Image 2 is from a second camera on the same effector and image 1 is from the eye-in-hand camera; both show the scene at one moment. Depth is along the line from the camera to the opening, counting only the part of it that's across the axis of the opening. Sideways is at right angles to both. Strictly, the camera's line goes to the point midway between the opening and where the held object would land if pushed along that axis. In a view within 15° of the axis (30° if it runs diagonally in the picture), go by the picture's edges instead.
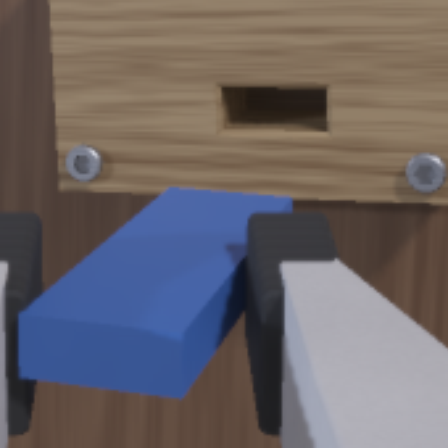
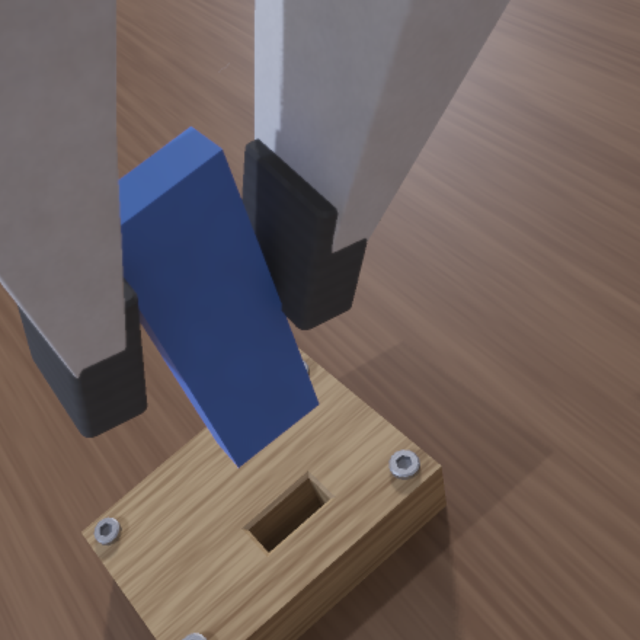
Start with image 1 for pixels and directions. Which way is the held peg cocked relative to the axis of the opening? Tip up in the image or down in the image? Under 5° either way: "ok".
ok

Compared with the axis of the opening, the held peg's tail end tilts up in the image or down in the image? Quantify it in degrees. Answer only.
Up, 1°

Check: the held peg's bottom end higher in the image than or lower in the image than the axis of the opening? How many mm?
Lower, 6.1 mm

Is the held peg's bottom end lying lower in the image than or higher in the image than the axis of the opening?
Lower

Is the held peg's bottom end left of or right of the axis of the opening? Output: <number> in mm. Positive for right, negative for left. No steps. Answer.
3.4

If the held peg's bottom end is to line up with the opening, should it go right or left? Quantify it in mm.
Left, 3.4 mm
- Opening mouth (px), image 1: (272, 110)
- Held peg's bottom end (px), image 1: (230, 215)
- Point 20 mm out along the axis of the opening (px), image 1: (246, 135)
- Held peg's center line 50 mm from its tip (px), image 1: (118, 335)
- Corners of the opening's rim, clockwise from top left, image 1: (219, 88), (325, 89), (326, 133), (221, 130)
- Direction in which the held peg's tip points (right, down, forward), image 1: [0.30, -0.11, 0.95]
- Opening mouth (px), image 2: (288, 513)
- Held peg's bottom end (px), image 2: (267, 423)
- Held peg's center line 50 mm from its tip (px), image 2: (165, 220)
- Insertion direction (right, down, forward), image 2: [0.32, 0.51, 0.80]
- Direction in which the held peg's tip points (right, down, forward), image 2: [0.33, 0.51, 0.79]
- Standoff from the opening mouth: 44.8 mm
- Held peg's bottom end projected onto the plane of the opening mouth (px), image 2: (316, 522)
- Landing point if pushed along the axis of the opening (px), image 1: (291, 145)

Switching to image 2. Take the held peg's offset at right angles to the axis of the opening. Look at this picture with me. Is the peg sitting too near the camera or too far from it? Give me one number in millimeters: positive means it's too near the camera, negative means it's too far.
+5.2 mm
